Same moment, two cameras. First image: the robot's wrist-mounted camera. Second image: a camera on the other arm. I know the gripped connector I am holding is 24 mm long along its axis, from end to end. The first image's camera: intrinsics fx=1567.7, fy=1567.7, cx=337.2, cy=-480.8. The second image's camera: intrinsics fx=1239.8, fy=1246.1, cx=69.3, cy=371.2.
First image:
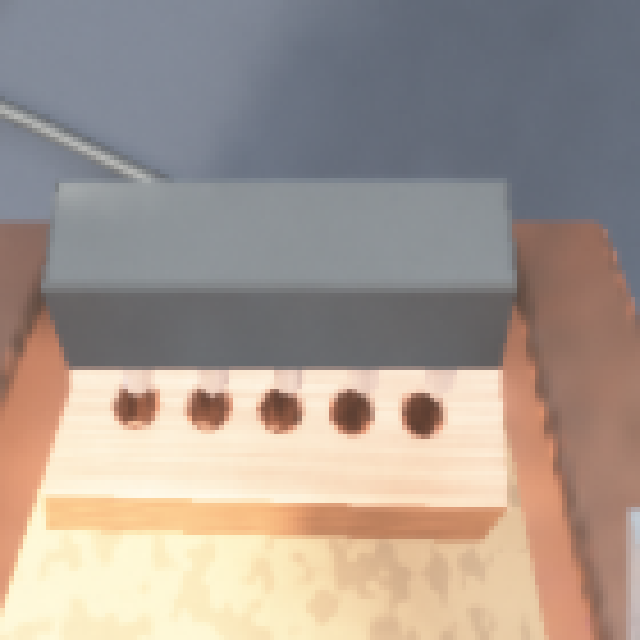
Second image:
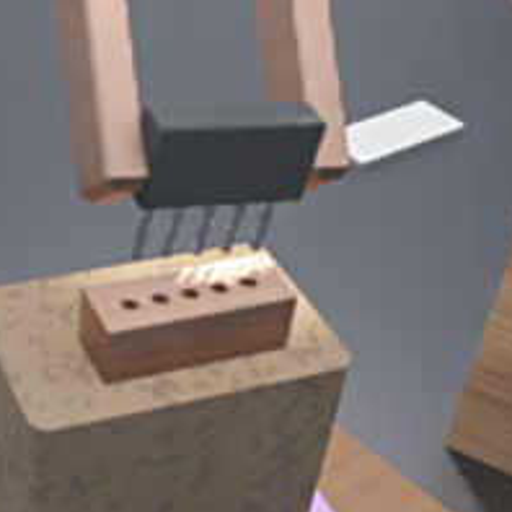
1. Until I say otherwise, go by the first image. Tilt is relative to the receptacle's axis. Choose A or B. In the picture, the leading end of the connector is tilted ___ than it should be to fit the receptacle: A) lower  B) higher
A

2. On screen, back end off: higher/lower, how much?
Higher, 3°

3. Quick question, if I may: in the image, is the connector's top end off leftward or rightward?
It is off 6° leftward.
